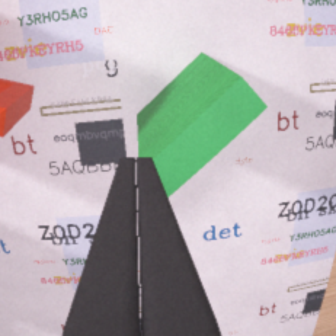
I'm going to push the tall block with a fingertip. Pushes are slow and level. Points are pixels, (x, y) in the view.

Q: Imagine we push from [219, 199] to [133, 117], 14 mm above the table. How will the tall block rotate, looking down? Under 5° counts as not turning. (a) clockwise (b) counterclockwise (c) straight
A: a
